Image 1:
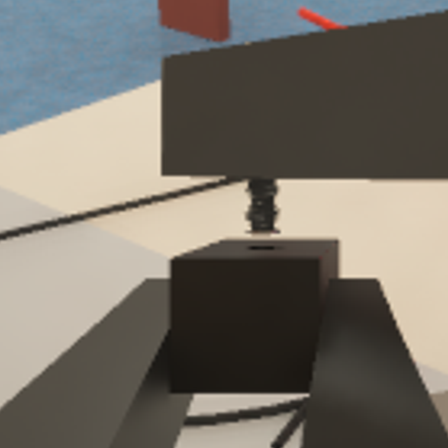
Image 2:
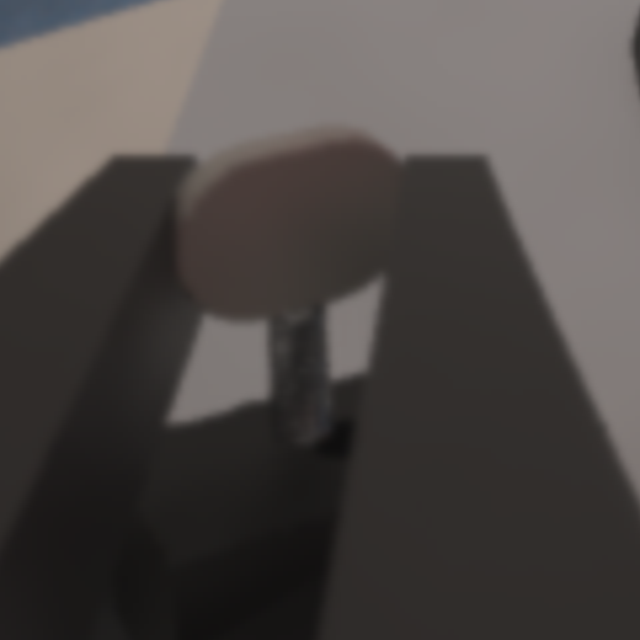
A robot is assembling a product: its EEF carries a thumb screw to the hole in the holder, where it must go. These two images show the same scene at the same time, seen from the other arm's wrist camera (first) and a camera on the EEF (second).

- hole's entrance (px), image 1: (264, 247)
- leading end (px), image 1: (262, 233)
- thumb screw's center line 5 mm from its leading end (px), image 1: (262, 195)
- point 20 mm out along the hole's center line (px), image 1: (265, 100)
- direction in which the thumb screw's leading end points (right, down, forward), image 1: [0.00, 1.00, -0.03]
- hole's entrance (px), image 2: (342, 438)
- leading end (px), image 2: (301, 429)
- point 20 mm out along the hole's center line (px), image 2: (335, 215)
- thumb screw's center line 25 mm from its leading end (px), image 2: (289, 142)
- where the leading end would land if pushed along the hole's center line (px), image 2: (302, 452)
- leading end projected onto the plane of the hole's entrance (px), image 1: (262, 249)
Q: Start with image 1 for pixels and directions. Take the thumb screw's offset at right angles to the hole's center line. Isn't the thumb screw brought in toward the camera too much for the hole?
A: Yes
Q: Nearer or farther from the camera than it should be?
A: nearer
